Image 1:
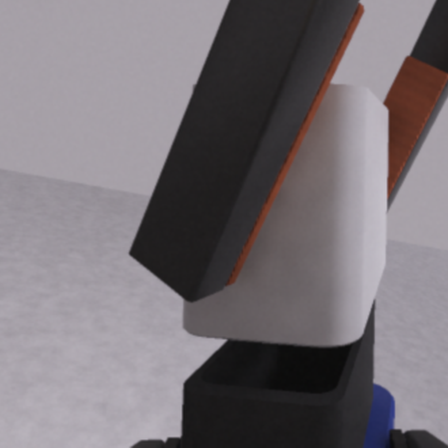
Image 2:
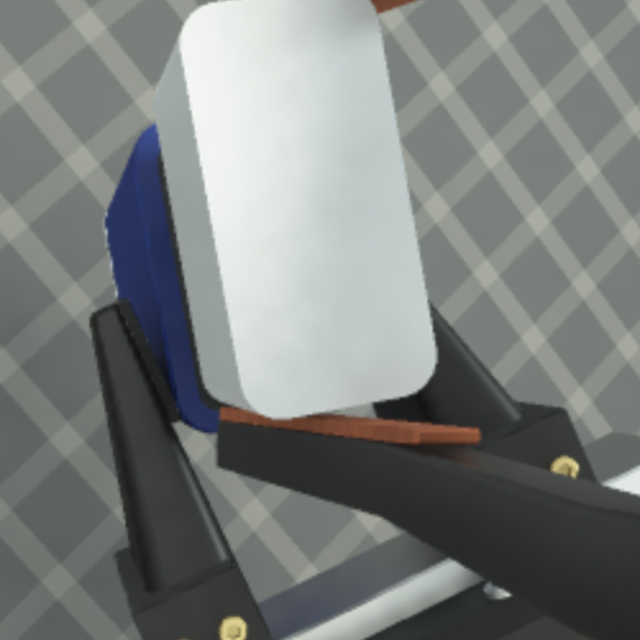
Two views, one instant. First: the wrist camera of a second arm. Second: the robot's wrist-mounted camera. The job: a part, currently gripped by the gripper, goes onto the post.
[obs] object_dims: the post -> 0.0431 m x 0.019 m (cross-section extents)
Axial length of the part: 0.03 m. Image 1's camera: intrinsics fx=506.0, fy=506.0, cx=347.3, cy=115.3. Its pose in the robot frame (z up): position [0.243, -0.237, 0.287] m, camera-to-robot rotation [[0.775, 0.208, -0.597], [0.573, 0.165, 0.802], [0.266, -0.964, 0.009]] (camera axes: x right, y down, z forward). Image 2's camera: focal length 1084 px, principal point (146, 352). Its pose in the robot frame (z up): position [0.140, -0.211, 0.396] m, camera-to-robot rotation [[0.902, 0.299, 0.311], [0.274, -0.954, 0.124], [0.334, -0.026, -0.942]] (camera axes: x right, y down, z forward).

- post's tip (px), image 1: (301, 330)
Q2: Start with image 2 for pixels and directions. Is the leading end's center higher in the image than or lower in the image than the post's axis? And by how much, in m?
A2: higher, 0.0038 m
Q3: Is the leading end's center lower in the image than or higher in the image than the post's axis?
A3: higher
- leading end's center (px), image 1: (306, 287)
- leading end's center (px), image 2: (257, 229)
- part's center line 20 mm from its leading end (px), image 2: (289, 212)
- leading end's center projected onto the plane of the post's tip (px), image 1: (305, 322)
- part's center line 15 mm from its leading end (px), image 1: (309, 193)
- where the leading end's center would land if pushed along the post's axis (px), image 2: (250, 234)
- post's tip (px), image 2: (256, 260)
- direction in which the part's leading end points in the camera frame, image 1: [-0.02, 1.00, -0.06]
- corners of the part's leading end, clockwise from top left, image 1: (167, 335), (278, 253), (387, 259), (357, 351)
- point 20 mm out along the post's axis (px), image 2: (287, 247)
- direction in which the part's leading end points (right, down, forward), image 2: [-0.09, -0.01, 1.00]
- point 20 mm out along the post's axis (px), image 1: (305, 198)
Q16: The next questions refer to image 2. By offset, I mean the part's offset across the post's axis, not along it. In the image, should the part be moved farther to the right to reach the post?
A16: Yes
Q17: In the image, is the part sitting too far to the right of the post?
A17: No
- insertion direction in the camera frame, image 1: [-0.02, 1.00, -0.07]
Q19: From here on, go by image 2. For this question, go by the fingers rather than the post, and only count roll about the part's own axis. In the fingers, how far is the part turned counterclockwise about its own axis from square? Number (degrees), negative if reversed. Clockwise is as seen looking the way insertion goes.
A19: 13
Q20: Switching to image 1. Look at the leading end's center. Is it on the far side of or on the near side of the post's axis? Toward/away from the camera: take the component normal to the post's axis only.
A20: far side
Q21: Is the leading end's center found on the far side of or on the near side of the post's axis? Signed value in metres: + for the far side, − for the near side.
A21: 0.0039
